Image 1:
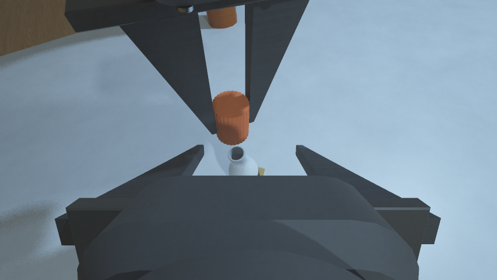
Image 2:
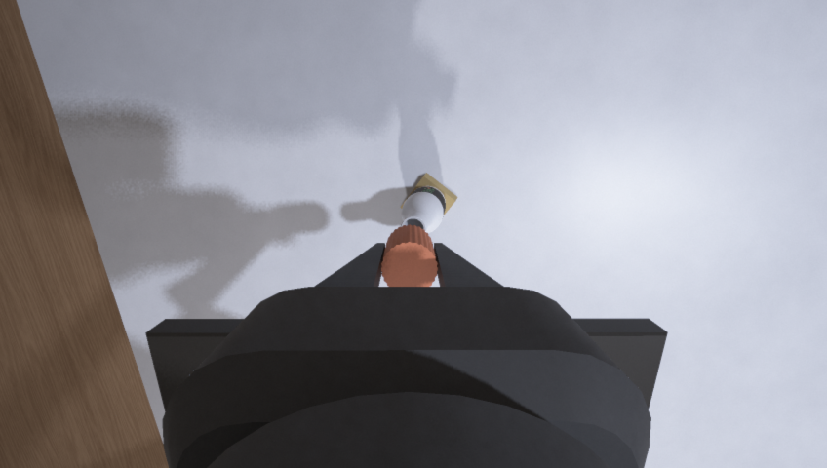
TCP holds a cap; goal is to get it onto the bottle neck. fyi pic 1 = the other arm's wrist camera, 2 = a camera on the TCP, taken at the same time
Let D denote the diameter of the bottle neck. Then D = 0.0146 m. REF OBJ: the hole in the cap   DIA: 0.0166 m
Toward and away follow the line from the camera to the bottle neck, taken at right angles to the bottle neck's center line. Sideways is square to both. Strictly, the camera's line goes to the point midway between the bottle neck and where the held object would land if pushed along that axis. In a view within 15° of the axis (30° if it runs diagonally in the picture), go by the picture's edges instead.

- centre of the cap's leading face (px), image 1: (232, 131)
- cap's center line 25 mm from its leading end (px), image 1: (230, 107)

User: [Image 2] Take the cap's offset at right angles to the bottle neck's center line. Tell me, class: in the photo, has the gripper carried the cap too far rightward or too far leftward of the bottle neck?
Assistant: It has carried it too far rightward.

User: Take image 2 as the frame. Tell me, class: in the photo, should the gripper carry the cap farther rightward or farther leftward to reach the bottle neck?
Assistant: It should carry it farther leftward.
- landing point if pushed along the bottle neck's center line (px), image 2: (418, 228)

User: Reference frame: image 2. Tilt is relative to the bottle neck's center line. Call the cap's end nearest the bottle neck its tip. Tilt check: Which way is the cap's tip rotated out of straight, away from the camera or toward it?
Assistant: The tip is rotated 6° away from the camera.
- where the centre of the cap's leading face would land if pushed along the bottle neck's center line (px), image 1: (239, 151)
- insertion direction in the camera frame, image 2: [0.16, -0.30, 0.94]
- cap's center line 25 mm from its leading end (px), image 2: (409, 266)

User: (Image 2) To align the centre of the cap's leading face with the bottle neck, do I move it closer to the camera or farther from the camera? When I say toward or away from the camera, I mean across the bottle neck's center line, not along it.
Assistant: farther

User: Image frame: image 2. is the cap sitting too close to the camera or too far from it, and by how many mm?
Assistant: too close to the camera, 1.6 mm
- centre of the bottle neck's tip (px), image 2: (413, 228)
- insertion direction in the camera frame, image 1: [0.11, 0.48, 0.87]
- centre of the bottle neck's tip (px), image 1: (236, 153)
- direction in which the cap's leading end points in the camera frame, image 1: [-0.03, 0.57, 0.82]
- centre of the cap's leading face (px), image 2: (409, 247)
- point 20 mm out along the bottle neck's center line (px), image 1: (231, 141)
